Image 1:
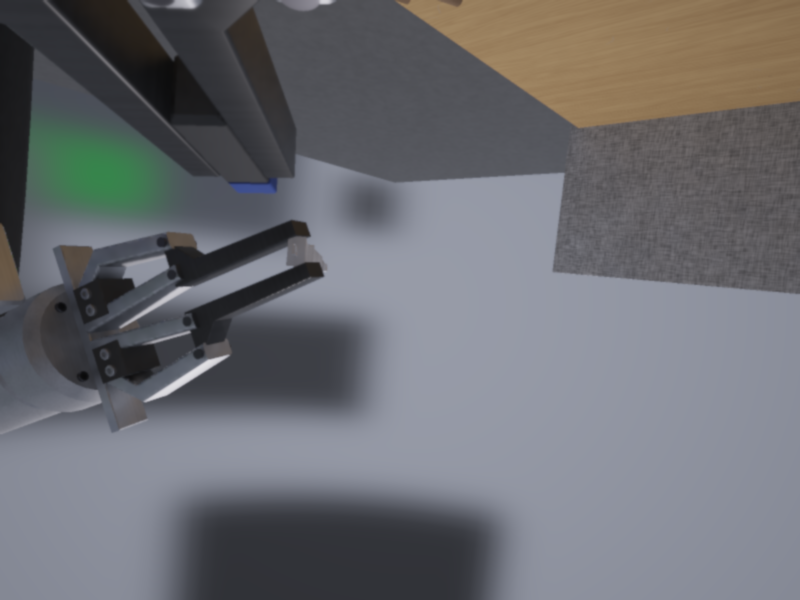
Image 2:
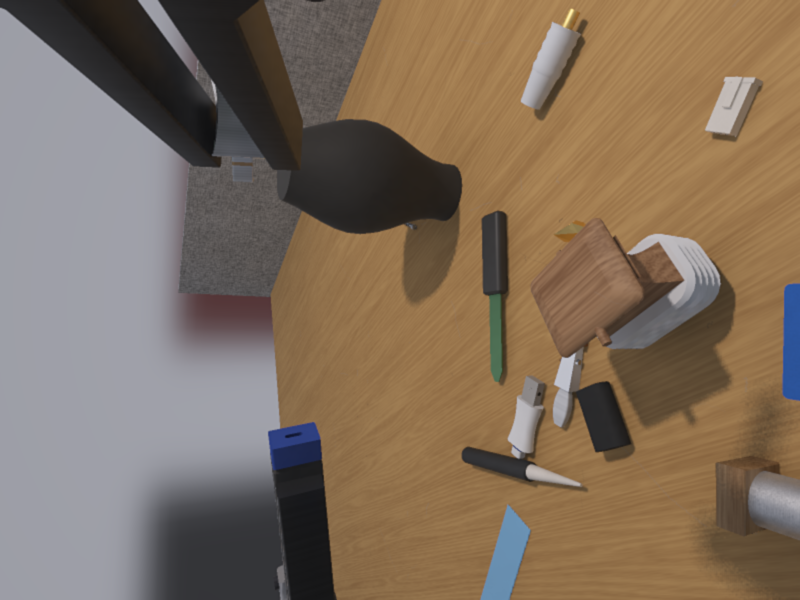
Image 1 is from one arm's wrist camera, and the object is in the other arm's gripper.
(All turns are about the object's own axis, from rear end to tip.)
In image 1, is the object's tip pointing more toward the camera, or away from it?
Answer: Toward
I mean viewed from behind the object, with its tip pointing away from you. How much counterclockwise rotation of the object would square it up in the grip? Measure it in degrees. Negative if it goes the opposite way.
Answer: -23
